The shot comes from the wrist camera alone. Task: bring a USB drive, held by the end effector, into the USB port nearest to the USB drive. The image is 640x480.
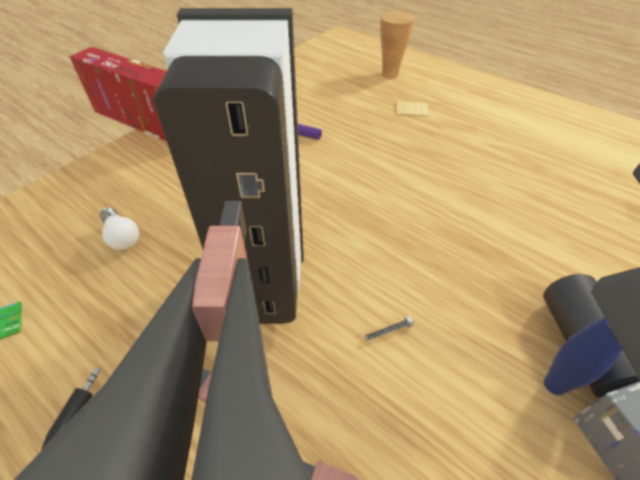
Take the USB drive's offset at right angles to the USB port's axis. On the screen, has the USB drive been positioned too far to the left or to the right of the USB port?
It has been positioned too far to the right.

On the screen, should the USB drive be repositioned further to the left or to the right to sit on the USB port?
It should be repositioned further to the left.

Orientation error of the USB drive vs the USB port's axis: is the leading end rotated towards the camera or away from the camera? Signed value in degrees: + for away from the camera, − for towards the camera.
0

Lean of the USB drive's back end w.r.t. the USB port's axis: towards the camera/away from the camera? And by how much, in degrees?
0 degrees

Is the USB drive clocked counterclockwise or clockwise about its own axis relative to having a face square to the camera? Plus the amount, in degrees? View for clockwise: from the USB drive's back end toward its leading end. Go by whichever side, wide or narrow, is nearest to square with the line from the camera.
Counterclockwise, 16 degrees

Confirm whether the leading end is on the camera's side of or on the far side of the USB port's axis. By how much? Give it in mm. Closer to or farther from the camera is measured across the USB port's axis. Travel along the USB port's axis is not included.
Far side, 3 mm
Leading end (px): (236, 215)
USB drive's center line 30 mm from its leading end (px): (219, 303)
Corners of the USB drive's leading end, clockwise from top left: (225, 200), (241, 200), (246, 229), (231, 229)
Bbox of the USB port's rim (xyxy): [226, 102, 247, 134]
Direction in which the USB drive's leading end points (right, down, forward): [0.00, -0.74, 0.67]
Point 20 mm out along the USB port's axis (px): (228, 153)
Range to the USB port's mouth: 15.3 cm
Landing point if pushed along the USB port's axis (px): (252, 131)
